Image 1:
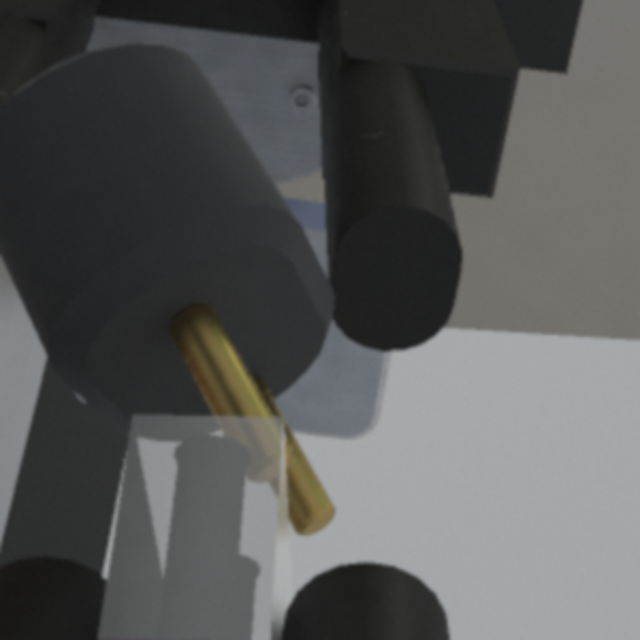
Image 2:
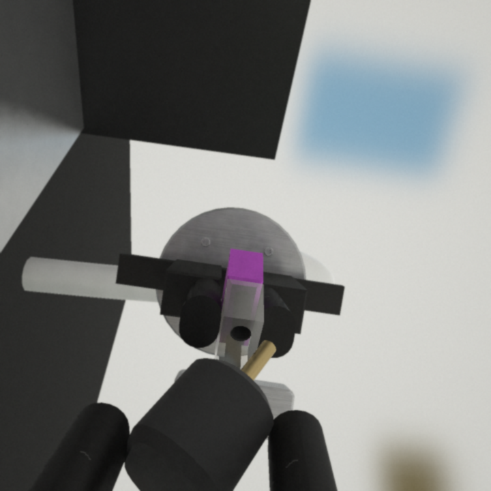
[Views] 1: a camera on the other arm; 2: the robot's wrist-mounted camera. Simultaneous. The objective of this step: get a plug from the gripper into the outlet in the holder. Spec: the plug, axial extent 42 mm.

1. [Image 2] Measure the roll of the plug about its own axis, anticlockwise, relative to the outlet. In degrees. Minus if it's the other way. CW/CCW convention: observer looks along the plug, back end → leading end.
-14
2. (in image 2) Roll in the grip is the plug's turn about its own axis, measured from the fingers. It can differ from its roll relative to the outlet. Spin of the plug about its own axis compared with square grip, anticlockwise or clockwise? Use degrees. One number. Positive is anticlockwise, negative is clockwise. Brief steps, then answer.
Across its leading end, its midline runs from (253, 355) to (264, 364)
Square in the fingers, that would run from (252, 356) to (264, 362)
So it's rolled about 21° clockwise
Final answer: -21
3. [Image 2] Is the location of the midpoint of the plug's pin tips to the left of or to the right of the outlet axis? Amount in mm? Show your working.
Leading end at (258, 359), outlet at (235, 355)
Gap along the axis ≈ 3.4 mm
Pushed straight in, it lands at (258, 350)
Its miss has a component of 22.4 px to the right
Scale that way ≈ 3.28 px/mm
Offset = 22.4 / 3.28 = 6.8 mm
Final answer: 6.8 mm right
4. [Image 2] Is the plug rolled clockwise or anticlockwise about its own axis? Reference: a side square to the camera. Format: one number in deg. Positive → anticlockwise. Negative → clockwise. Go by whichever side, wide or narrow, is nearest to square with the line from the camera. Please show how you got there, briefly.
Across its leading end, its midline runs from (253, 355) to (264, 364)
Square to the camera, that would run from (252, 355) to (264, 364)
So it's rolled about 1° clockwise
Final answer: -1
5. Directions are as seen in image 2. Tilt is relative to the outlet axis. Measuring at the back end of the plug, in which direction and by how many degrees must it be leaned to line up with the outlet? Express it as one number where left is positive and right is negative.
-31°
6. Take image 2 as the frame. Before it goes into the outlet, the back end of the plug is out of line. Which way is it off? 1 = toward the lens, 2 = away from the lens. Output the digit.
2
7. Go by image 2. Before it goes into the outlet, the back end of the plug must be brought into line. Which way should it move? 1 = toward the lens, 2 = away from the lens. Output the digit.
1
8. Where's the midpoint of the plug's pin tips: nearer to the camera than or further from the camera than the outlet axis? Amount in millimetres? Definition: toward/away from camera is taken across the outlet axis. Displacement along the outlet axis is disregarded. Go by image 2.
2.4 mm nearer
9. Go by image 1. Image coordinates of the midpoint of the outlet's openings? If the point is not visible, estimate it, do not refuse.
(219, 515)
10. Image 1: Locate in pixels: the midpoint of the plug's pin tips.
(297, 500)
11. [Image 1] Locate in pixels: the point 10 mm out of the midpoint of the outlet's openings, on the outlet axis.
(229, 413)
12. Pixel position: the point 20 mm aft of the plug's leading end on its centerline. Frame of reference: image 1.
(200, 322)
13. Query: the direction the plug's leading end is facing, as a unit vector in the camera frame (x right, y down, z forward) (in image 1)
[0.49, 0.68, -0.54]
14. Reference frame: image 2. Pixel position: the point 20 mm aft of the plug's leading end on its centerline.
(218, 411)
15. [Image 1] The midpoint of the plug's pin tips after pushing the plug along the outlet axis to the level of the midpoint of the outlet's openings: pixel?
(295, 536)
